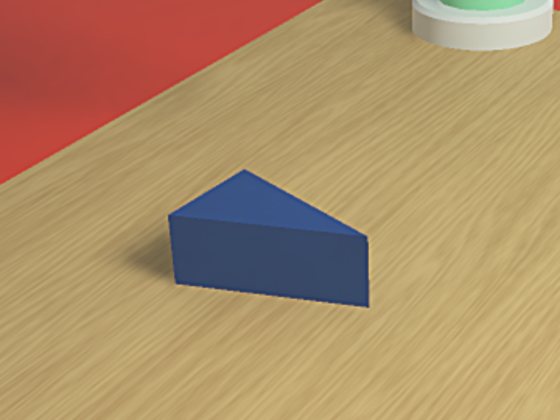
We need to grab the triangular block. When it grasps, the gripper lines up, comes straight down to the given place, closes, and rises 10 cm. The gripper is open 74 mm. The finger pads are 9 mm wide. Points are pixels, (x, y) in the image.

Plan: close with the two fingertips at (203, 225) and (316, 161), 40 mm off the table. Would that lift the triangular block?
No.
